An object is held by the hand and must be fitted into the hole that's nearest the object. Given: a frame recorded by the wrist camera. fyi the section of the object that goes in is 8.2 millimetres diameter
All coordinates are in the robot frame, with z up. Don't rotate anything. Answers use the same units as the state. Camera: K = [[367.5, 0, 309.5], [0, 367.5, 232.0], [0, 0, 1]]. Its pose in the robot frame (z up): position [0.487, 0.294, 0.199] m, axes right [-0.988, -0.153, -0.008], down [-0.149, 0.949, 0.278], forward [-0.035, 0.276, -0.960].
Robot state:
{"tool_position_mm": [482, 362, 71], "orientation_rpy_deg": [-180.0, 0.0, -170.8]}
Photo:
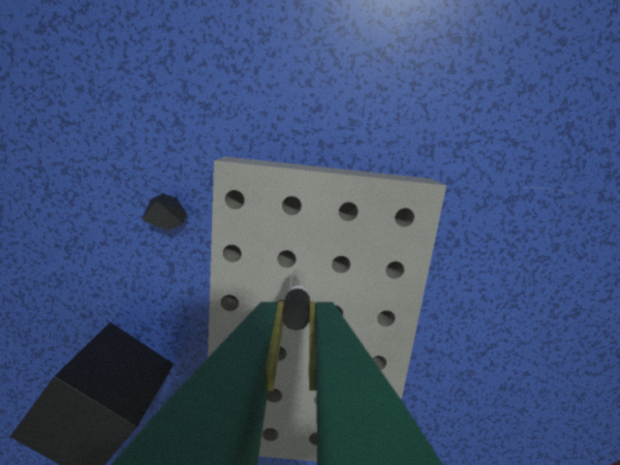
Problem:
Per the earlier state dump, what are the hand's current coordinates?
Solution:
[482, 362, 71]
